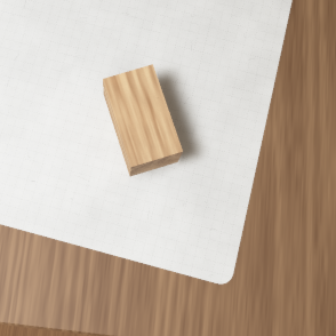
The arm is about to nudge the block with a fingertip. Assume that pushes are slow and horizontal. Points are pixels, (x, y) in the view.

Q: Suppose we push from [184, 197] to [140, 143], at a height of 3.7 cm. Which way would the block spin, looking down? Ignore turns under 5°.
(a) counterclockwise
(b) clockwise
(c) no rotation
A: b
